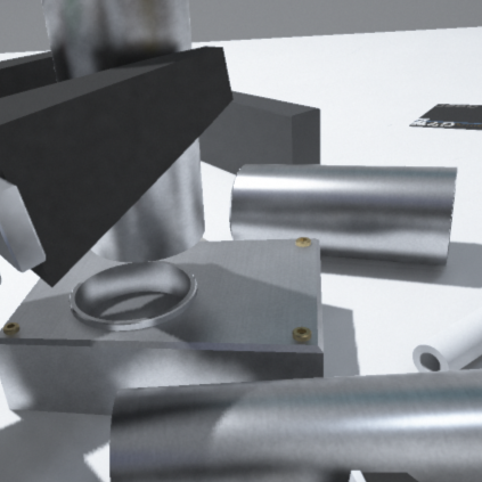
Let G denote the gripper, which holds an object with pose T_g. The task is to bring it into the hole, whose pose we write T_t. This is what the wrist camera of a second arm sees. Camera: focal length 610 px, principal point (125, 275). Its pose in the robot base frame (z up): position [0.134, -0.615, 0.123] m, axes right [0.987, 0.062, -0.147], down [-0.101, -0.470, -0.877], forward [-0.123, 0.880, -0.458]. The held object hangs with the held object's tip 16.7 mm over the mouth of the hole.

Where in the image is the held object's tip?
(145, 231)
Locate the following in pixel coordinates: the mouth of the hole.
(132, 288)
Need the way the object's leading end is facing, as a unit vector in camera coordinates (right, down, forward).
[0.13, 0.84, 0.52]
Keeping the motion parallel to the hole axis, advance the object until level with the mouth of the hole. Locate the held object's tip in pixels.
(152, 278)
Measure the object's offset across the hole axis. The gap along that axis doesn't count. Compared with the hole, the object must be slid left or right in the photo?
Left
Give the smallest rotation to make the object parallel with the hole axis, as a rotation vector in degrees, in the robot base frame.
[-4, -1, 0]
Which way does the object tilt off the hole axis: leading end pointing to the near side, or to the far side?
Far side
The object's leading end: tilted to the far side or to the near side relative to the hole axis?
Far side
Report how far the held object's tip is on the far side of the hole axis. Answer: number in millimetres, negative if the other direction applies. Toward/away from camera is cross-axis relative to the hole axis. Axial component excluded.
5.3
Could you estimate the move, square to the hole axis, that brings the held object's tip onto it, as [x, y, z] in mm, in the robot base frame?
[-6.4, -6.0, 0.0]
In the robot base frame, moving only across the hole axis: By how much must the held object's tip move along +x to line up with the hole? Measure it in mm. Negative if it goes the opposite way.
-6.4
